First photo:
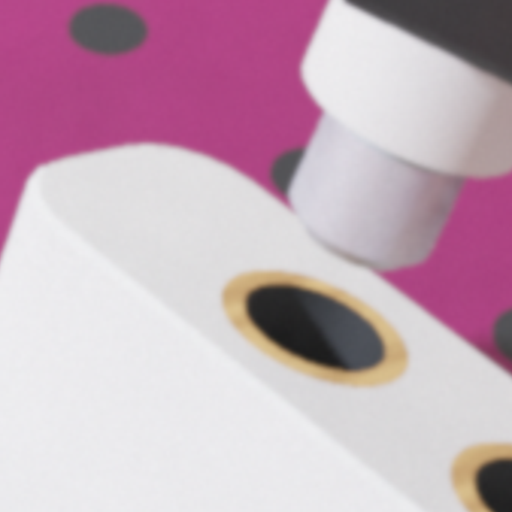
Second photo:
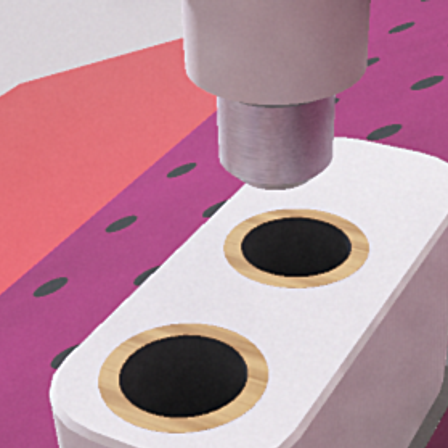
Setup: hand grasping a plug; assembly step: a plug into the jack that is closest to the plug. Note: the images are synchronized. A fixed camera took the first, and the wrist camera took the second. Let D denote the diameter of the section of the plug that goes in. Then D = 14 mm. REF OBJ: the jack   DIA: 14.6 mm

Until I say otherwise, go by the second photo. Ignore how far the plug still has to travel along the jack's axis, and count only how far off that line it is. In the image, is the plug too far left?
Yes
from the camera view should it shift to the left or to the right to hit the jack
to the right
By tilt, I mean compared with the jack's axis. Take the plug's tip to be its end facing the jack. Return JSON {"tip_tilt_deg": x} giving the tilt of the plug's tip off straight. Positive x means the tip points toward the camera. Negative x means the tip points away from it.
{"tip_tilt_deg": -2}
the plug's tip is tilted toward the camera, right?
no
